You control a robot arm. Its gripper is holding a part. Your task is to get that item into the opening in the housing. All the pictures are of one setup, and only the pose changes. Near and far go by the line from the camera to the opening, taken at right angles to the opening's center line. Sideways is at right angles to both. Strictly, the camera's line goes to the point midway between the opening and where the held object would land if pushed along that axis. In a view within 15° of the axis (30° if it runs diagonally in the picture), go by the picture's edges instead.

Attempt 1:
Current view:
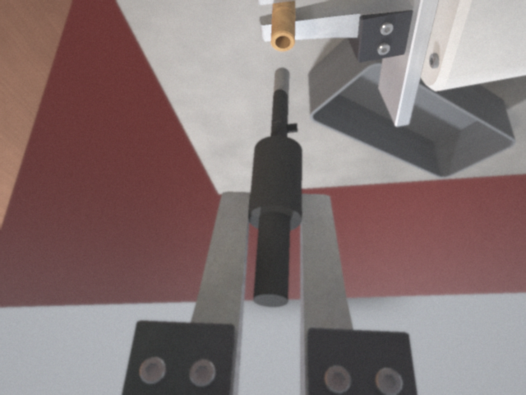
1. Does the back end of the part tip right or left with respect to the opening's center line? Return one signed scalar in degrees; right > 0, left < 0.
-1

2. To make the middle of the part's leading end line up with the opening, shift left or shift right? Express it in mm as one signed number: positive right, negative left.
-0.1

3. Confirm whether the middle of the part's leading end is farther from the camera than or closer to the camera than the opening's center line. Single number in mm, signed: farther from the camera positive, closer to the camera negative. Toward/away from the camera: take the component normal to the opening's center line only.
-3.2

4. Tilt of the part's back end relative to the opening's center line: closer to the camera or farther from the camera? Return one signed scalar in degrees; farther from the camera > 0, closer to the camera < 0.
0

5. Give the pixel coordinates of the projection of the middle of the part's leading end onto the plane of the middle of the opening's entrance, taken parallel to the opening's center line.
[283, 33]

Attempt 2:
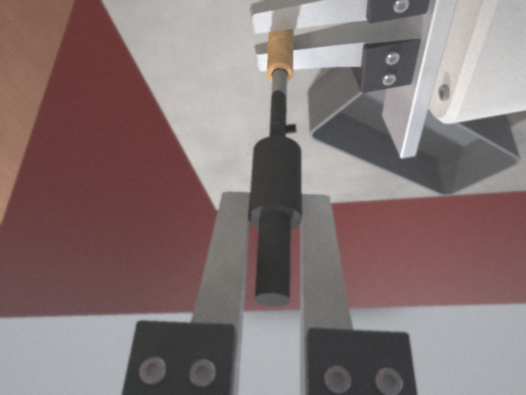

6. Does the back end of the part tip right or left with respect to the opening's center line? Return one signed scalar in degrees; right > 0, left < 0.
0

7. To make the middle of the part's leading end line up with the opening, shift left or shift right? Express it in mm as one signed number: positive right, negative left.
0.0

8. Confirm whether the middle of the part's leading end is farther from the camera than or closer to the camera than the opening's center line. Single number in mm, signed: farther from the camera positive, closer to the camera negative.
0.0

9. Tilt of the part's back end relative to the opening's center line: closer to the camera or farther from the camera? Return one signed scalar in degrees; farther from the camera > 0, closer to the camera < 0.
0

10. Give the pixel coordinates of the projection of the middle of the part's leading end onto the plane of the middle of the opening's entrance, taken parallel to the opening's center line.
[279, 74]

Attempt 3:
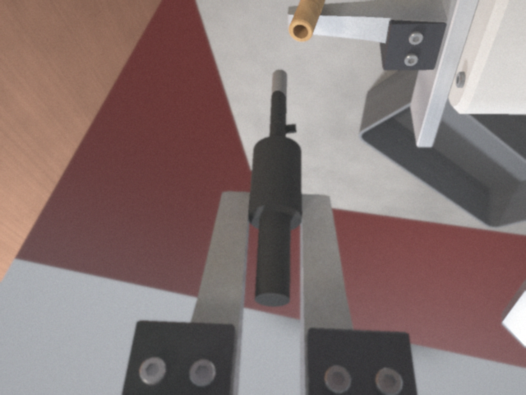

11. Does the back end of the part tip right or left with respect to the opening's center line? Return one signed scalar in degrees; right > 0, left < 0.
+14

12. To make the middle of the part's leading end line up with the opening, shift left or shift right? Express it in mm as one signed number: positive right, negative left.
+0.8

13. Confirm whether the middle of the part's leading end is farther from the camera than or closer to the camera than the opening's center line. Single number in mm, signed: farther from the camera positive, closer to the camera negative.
+1.6

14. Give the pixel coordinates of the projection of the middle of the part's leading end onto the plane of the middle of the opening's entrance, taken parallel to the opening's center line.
[296, 34]

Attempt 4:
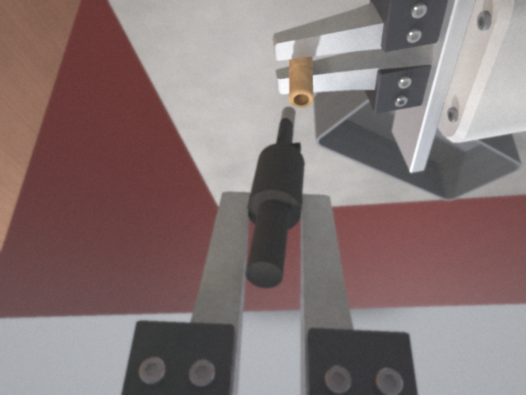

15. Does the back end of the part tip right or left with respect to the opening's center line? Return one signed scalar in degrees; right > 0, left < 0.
-3

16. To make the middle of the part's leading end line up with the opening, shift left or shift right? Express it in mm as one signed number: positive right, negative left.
+3.6

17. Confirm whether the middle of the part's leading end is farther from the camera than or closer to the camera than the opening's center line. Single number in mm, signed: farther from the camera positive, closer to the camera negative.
+1.6

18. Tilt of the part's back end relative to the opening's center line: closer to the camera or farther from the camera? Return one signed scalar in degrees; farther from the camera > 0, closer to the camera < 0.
-18

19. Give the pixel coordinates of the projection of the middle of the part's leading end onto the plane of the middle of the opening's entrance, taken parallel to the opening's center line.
[289, 103]

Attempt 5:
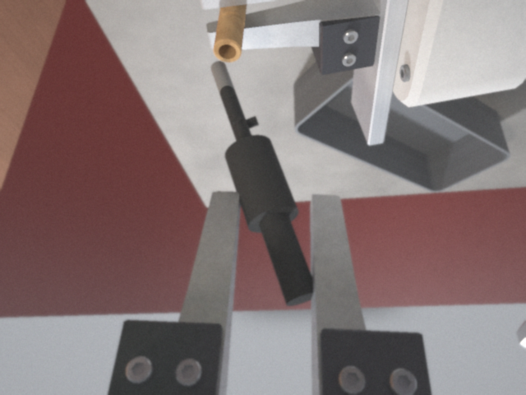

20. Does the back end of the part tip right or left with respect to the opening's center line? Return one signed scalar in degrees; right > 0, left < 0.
+21

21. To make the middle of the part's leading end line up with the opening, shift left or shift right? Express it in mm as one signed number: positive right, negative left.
+1.9

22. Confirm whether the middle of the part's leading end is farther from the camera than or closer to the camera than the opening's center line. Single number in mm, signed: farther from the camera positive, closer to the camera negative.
+3.6

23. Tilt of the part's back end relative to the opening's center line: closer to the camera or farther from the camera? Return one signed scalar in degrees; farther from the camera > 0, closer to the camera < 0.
+3

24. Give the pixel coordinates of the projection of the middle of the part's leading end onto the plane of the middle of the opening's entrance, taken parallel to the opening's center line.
[218, 61]

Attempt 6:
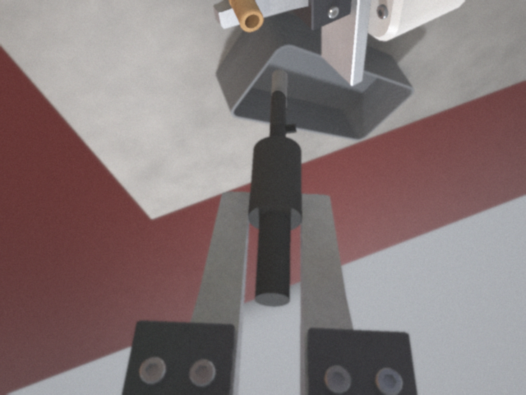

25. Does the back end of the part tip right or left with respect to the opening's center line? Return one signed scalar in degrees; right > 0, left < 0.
-19

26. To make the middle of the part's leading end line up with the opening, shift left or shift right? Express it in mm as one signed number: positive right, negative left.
-0.2

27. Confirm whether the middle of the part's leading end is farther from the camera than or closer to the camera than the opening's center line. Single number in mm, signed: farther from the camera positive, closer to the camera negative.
+1.3

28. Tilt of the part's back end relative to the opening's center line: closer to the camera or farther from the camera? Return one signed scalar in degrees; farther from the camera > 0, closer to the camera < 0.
-8

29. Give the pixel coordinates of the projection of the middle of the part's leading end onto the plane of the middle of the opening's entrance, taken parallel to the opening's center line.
[254, 24]
